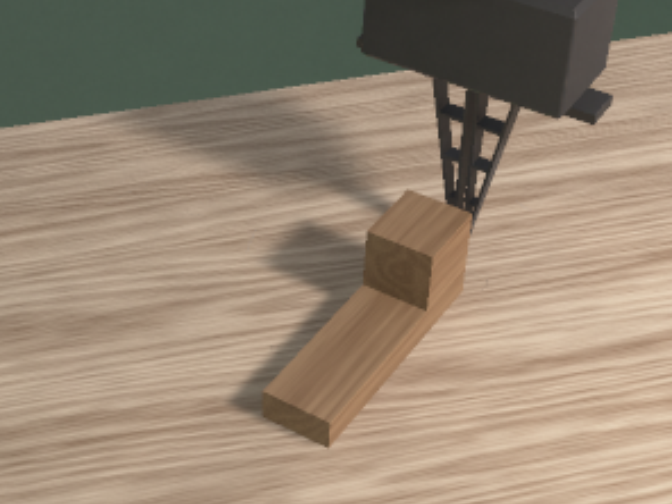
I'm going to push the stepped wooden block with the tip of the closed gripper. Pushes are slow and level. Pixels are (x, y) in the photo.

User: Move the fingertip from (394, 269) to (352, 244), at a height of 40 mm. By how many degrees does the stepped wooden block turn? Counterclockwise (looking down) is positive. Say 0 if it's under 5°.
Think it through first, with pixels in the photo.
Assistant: In the photo, it goes mostly left.
The center of mass is at (387, 303). Projected to the push's height, it's at (390, 267).
The push's line passes through the center of mass.
Pushing left, through the center of mass, slides it with almost no turn.
Answer: 0
